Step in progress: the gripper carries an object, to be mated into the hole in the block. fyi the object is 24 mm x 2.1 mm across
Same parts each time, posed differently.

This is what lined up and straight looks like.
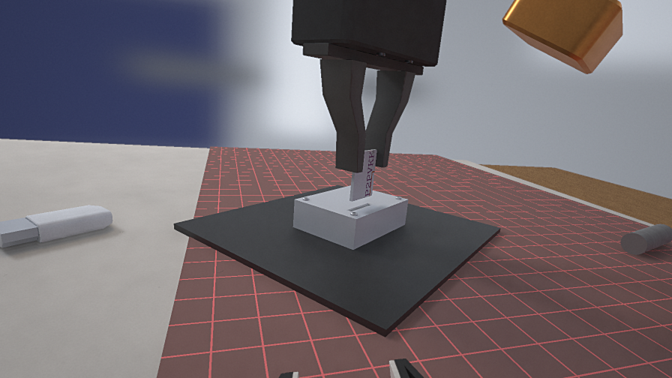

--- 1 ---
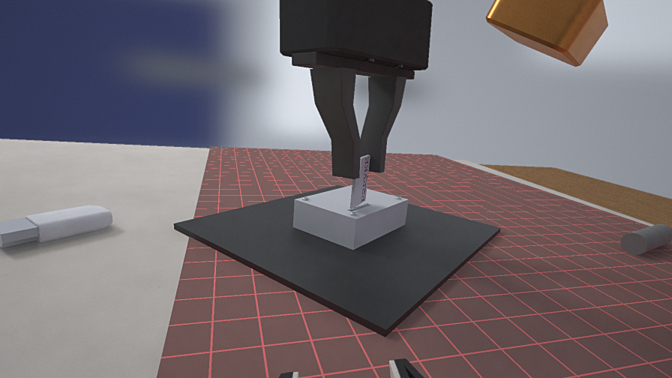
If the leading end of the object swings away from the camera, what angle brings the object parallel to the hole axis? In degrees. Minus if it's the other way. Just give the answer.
0
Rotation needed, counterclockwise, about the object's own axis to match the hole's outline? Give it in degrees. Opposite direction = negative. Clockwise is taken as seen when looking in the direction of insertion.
-13
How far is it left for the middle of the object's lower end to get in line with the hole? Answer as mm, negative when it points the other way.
-1.6
